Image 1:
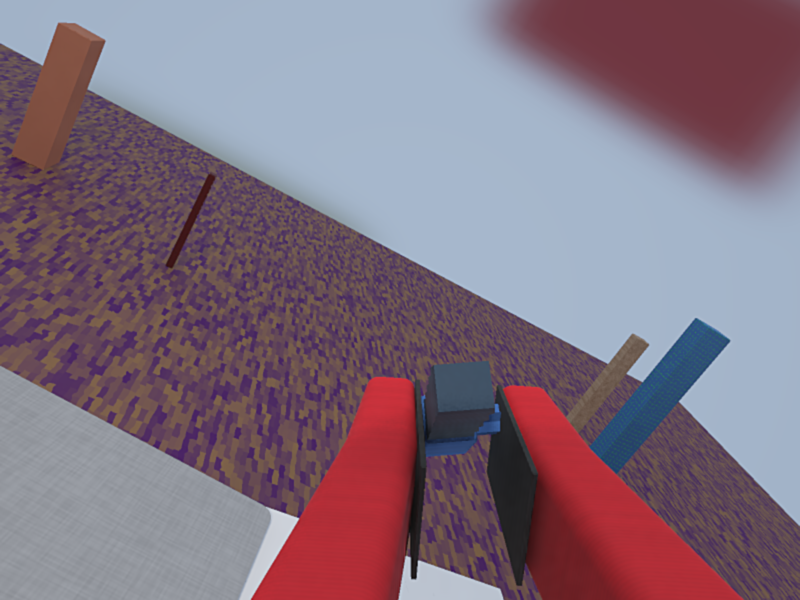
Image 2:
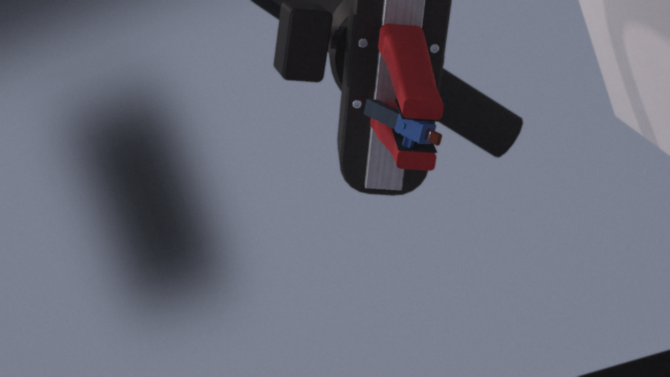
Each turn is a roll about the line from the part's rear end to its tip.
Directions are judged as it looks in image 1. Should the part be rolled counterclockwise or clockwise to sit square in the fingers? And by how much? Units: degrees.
clockwise, 8°
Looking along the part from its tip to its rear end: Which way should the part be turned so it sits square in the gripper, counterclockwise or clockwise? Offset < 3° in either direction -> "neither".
counterclockwise
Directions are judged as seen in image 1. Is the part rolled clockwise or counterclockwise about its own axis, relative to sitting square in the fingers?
counterclockwise
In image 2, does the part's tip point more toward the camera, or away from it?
toward
